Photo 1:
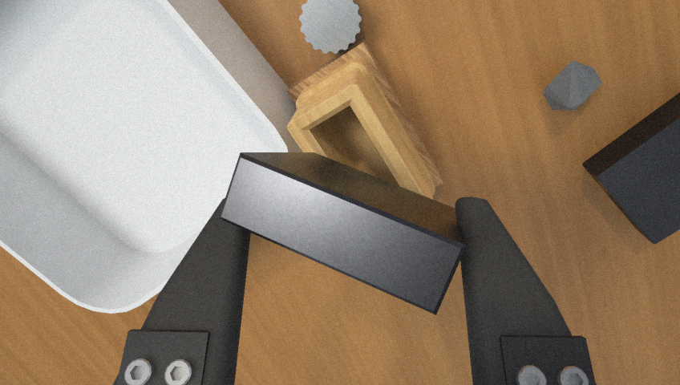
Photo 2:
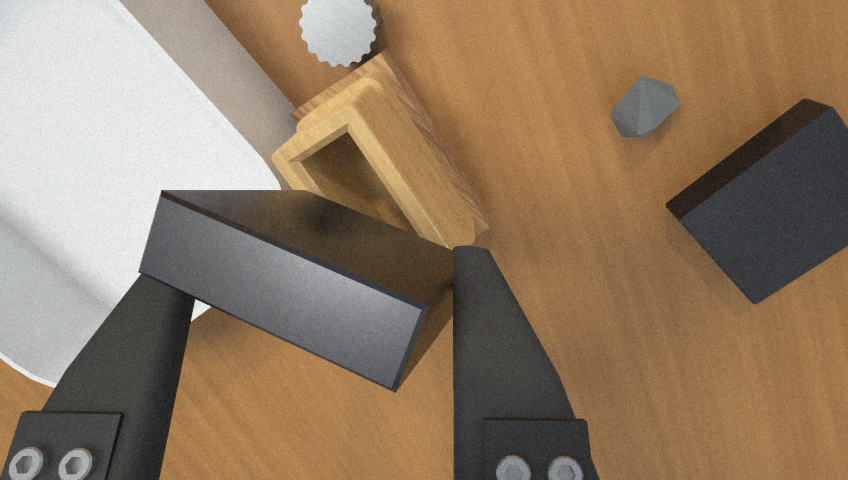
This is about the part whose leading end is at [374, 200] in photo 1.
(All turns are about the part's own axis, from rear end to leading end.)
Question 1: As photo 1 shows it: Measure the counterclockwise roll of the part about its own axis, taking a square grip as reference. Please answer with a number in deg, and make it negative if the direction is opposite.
-21
